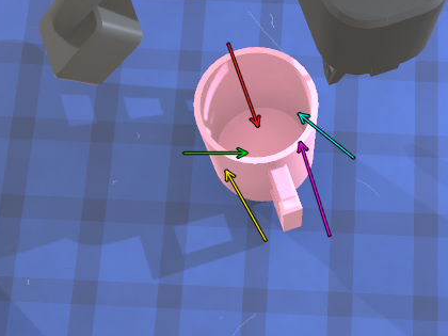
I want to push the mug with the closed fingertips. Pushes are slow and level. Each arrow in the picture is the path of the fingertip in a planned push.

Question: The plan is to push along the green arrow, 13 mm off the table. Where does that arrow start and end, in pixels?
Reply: From (184, 153) to (246, 153)

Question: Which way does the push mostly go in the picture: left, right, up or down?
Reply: right

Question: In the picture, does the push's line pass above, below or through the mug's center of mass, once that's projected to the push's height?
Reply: Through it

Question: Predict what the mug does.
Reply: It slides along with almost no turn.
